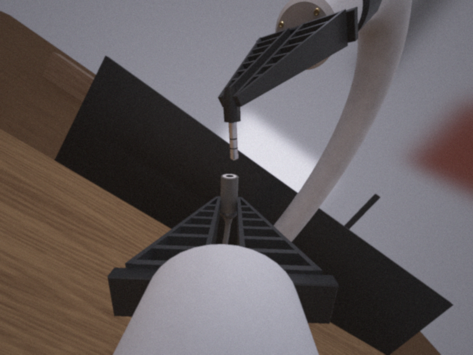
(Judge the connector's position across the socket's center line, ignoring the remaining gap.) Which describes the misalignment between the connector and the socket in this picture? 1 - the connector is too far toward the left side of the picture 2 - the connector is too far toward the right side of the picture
2

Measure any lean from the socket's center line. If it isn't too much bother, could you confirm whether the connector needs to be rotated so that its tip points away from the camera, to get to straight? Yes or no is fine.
No

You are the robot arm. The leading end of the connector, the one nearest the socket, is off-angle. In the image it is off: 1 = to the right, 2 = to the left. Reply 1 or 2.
1

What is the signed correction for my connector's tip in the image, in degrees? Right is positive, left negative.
-5°

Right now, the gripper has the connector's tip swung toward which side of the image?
Right
